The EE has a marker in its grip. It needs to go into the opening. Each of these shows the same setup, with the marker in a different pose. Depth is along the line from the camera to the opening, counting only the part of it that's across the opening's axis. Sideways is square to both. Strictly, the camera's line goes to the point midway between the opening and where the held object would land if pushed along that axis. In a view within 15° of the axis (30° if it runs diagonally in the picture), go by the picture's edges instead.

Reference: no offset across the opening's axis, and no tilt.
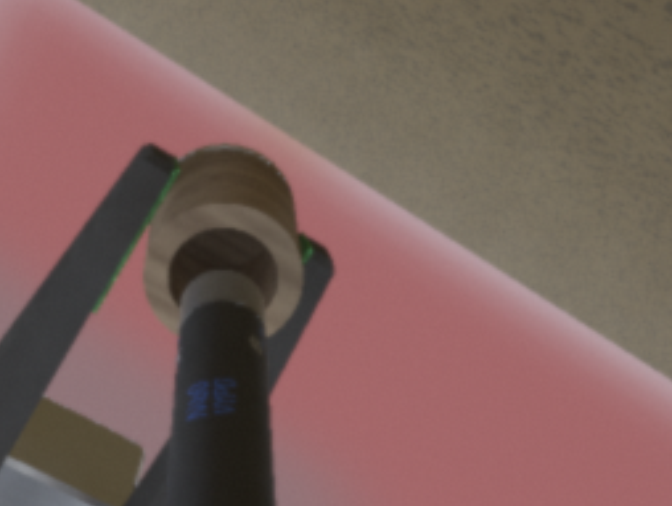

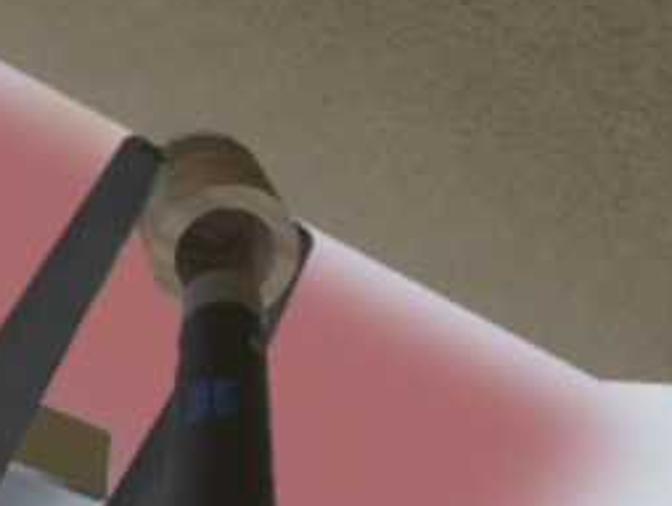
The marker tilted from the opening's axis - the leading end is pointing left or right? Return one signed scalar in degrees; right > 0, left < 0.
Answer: 10
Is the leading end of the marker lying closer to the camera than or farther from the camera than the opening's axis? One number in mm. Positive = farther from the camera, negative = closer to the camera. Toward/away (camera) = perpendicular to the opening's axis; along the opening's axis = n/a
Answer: -4.2
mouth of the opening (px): (225, 256)
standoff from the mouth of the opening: 24.8 mm

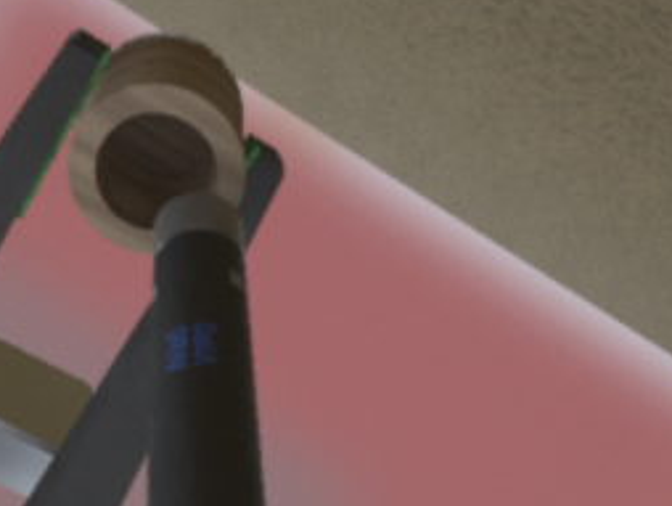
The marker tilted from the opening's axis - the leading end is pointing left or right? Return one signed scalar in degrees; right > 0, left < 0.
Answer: -3
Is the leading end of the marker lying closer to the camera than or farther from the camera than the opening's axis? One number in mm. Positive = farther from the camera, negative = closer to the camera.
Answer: 7.7
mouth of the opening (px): (156, 173)
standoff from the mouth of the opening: 2.8 mm

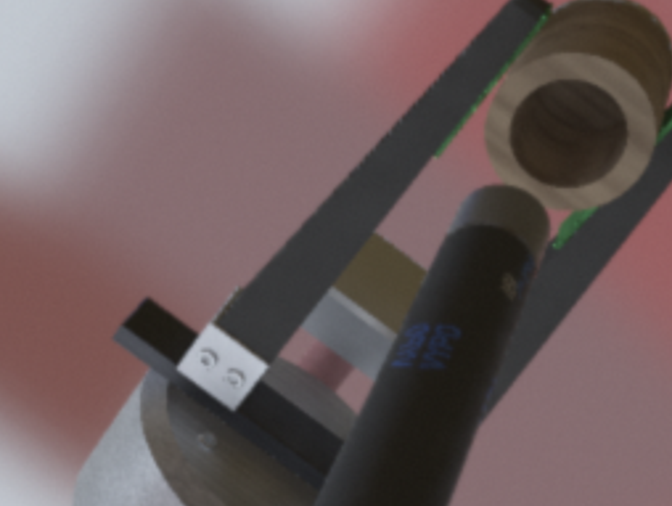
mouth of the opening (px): (567, 135)
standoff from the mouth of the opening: 36.0 mm

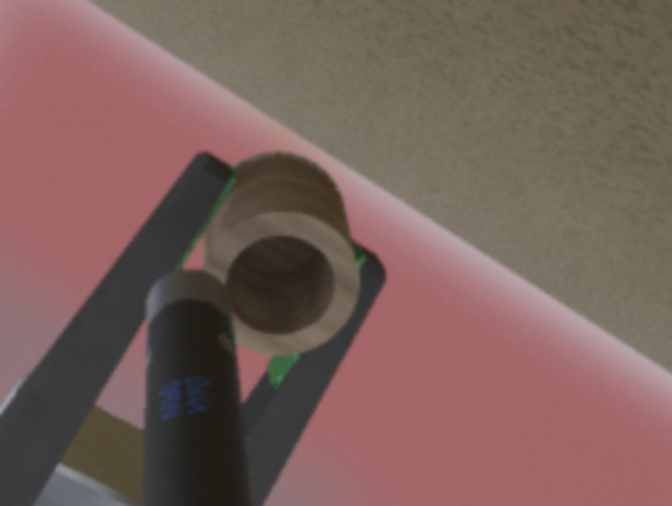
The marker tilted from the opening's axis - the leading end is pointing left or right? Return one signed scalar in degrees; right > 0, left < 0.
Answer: -3
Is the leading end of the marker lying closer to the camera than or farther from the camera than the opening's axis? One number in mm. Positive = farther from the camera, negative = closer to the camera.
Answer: -2.8
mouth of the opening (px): (280, 286)
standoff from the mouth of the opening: 12.2 mm

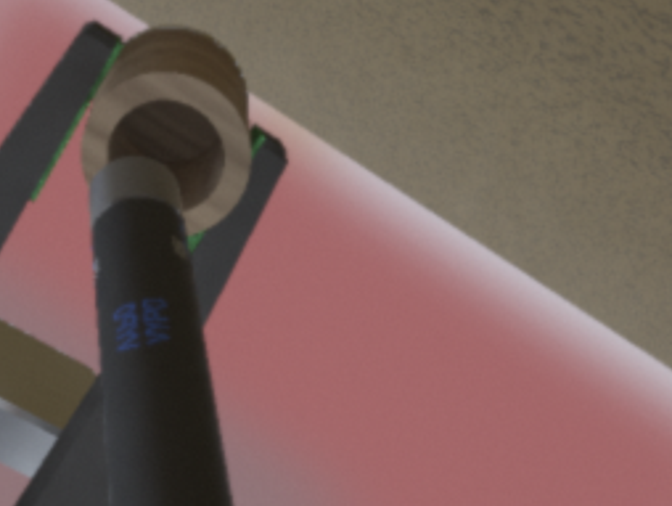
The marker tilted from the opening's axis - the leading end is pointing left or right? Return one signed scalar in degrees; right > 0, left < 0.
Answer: -9
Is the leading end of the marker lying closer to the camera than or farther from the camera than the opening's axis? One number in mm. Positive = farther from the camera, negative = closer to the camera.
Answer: 1.4
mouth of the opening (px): (165, 158)
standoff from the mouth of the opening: 14.4 mm

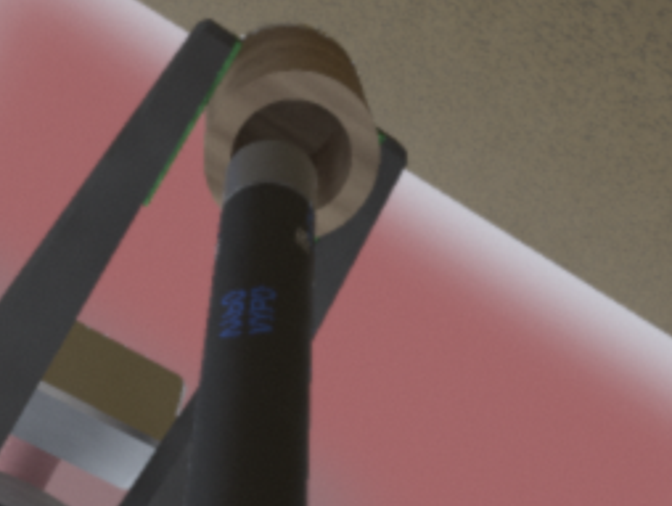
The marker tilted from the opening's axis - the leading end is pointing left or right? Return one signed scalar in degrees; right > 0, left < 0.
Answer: 6
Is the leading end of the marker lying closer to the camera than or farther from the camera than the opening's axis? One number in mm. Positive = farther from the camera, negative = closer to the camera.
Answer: -0.7
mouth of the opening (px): (291, 160)
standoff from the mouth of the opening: 8.6 mm

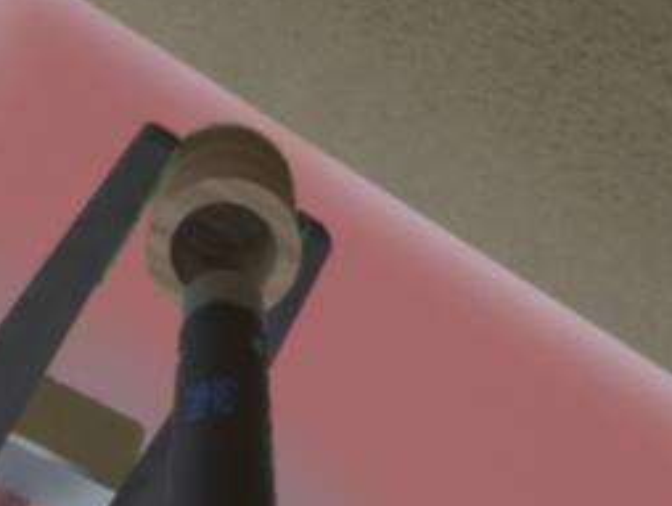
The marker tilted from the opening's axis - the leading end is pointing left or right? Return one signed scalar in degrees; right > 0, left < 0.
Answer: 0
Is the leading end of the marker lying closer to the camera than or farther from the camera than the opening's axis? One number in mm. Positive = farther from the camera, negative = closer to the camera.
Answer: 1.8
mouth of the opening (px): (223, 253)
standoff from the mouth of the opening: 18.3 mm
